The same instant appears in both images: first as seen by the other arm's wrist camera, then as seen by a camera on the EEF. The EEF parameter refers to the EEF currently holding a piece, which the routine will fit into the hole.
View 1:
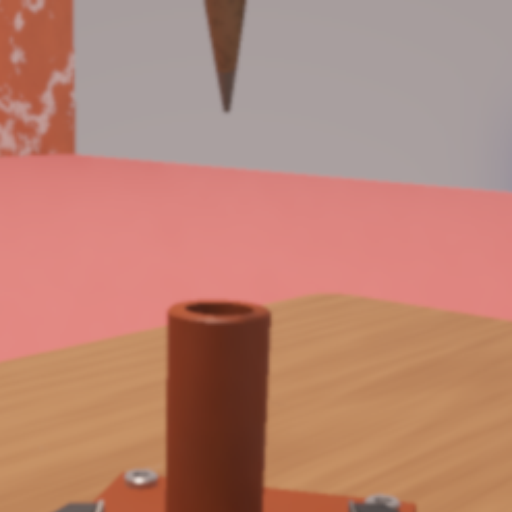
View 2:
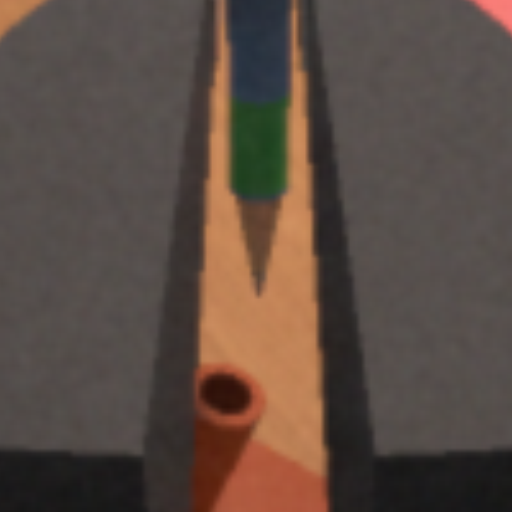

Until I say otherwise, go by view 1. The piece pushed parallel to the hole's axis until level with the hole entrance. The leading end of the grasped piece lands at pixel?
[221, 311]
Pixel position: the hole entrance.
[219, 308]
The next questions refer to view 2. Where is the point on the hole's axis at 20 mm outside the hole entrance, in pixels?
[258, 319]
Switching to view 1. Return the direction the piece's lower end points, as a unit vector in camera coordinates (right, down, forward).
[0.02, 0.78, 0.62]
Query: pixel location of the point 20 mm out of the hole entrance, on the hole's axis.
[223, 155]
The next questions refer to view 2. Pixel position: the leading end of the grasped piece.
[258, 294]
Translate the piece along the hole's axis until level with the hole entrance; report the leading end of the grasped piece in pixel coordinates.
[216, 391]
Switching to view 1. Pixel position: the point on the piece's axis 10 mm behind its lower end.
[225, 28]
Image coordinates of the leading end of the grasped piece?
[226, 111]
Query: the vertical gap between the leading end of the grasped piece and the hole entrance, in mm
25 mm
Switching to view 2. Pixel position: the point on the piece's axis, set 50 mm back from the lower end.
[258, 8]
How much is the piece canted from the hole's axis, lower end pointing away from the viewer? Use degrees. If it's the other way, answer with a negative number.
-1
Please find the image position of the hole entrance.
[225, 393]
